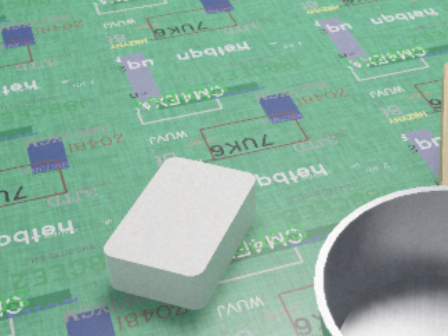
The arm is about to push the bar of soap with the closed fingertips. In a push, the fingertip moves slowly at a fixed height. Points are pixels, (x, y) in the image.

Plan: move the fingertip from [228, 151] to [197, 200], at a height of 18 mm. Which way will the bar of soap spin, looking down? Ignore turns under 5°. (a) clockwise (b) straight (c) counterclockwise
b
